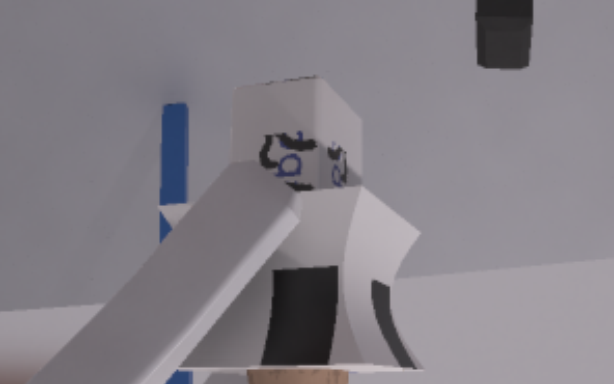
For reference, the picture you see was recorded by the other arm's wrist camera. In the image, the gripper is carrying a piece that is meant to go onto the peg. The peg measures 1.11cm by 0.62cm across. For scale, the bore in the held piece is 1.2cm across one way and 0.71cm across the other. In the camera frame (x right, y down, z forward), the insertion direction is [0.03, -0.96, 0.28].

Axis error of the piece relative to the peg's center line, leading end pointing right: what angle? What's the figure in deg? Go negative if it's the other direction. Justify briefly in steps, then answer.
Leading end at [300, 104]
30 mm back along its center line: [298, 337]
If it were straight, that would be at [276, 334]
The difference has a component of 20.5 px right
At about 8.19 px/mm, that's 20.5 / 8.19 = 2.5 mm
Its tail end leans asin(2.5 / 30) = 5° that way, so its leading end points left
Final answer: -5
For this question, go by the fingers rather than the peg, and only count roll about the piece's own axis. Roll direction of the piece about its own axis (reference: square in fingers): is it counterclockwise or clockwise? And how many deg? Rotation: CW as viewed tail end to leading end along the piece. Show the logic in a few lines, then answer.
Across its leading end, its midline runs from [258, 109] to [343, 98]
Square in the fingers, that would run from [257, 108] to [344, 100]
So it's rolled about 5° counterclockwise
Final answer: counterclockwise, 5°
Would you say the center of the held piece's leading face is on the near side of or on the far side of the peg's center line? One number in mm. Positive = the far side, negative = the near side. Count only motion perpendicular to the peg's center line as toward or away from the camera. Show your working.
Leading end at [300, 104], peg at [503, 50]
Gap along the axis ≈ 1.2 mm
Pushed straight on, it lands at [301, 95]
Its miss has a component of 60.7 px to the far side
Scale that way ≈ 3.76 px/mm
Offset = 60.7 / 3.76 = 16.1 mm
Final answer: 16.1
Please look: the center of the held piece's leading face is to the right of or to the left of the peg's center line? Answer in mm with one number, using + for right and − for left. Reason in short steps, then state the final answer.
Leading end at [300, 104], peg at [503, 50]
Gap along the axis ≈ 1.2 mm
Pushed straight on, it lands at [301, 95]
Its miss has a component of 197.4 px left
Scale that way ≈ 8.25 px/mm
Offset = 197.4 / 8.25 = 23.9 mm
Final answer: -23.9
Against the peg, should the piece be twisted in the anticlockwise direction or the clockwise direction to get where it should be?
clockwise
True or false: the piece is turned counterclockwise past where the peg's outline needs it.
True
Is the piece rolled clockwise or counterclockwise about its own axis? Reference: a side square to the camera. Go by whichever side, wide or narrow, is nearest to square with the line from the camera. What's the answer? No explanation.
counterclockwise
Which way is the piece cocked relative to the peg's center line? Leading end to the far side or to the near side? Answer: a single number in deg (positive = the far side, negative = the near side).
-4
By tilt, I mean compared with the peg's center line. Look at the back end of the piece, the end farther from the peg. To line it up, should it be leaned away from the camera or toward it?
Toward it
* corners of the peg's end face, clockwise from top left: [485, 30], [522, 31], [519, 69], [486, 68]
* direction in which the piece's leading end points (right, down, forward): [-0.04, -0.98, 0.20]
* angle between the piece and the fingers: 40°
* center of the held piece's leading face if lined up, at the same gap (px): [503, 60]
